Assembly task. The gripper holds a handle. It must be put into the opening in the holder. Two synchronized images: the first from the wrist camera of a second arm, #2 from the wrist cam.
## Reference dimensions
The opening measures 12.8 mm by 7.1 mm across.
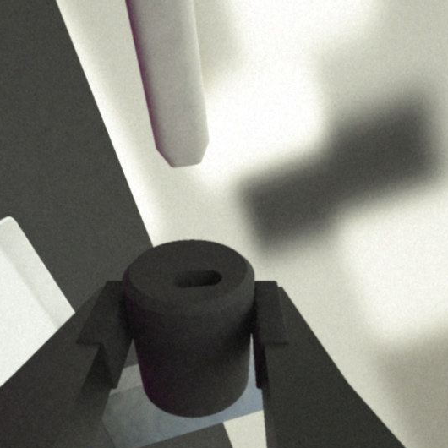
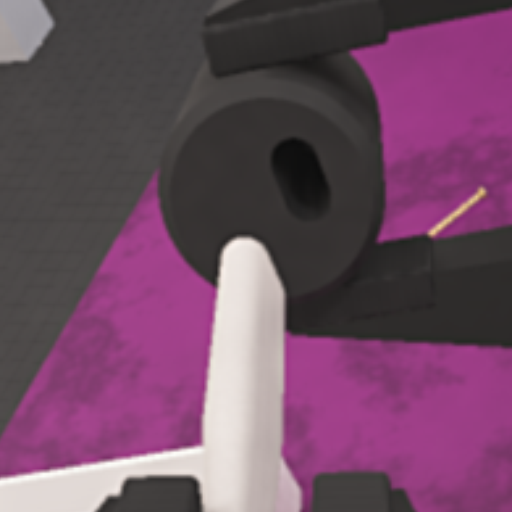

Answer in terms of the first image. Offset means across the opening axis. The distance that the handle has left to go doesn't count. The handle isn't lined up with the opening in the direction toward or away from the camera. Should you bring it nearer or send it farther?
Nearer

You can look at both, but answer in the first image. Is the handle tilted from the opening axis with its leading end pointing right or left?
right

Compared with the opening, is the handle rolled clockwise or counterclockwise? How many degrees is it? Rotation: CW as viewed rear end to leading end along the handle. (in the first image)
0°

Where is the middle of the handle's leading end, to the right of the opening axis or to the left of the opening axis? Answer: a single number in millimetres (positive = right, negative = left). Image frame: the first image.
-0.9
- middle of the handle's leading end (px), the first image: [186, 163]
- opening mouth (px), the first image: [196, 278]
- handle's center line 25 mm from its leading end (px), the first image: [162, 19]
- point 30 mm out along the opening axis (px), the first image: [189, 152]
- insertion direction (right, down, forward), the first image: [-0.01, 0.79, 0.61]
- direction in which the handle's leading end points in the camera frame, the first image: [0.10, 0.78, 0.62]
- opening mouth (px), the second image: [301, 180]
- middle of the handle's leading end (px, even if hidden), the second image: [255, 264]
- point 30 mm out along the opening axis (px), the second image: [292, 256]
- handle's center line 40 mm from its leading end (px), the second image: [242, 445]
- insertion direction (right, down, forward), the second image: [-0.03, -0.57, 0.82]
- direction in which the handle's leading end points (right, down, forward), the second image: [-0.06, -0.65, 0.76]
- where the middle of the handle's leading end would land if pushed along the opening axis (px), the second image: [267, 197]
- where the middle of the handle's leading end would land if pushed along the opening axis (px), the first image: [192, 266]

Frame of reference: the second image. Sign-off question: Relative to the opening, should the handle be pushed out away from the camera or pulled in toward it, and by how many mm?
In toward the camera, 3.5 mm

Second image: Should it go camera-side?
Yes.

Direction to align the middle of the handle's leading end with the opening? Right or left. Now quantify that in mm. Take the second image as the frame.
right, 4.6 mm

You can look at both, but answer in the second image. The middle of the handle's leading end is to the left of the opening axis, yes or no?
yes
